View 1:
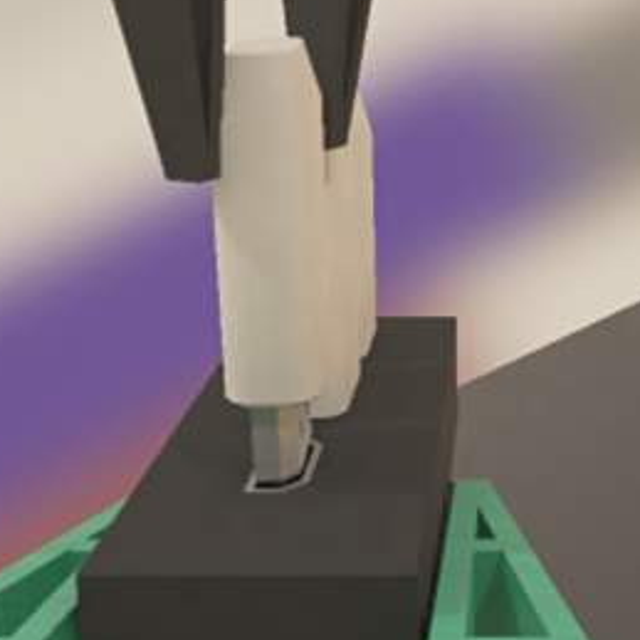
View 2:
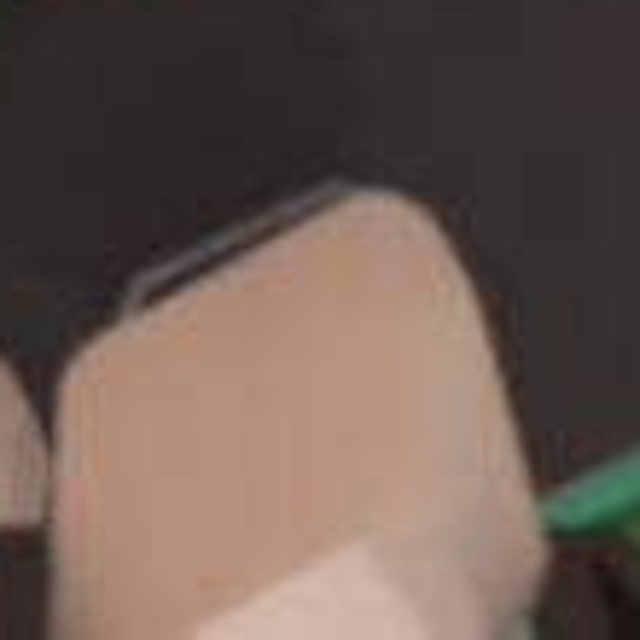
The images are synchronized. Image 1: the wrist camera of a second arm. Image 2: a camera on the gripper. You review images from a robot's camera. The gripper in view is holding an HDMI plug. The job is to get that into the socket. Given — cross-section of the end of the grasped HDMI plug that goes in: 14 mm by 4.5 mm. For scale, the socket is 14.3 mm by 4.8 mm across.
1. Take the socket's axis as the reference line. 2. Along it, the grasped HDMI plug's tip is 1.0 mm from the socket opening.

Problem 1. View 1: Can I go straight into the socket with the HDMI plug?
Not yet. Swing the HDMI plug's tail end 2.5° away from the viewer, pivoting on its tip. Twist it 2.1° clockwise, as seen from its tail end. Then slide it straight in.

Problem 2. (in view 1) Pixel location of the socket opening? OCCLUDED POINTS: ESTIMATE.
(286, 462)

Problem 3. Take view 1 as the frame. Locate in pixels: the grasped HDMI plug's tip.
(285, 454)

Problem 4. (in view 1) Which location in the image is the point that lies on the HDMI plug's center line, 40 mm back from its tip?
(265, 84)

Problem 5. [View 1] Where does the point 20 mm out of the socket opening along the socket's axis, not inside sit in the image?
(279, 284)

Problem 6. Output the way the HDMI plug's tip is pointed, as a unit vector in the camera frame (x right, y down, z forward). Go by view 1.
[0.00, 0.96, 0.28]

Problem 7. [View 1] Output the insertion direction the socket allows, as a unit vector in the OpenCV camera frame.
[0.00, 0.97, 0.24]

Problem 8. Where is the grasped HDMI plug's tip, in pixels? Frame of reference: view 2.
(263, 298)

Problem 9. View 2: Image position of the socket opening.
(263, 288)

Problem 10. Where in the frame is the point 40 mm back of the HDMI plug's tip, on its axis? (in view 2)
(299, 634)

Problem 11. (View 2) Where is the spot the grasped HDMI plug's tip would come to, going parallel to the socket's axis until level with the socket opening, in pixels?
(263, 291)

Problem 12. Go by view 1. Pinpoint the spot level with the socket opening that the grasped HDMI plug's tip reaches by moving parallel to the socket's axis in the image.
(285, 462)
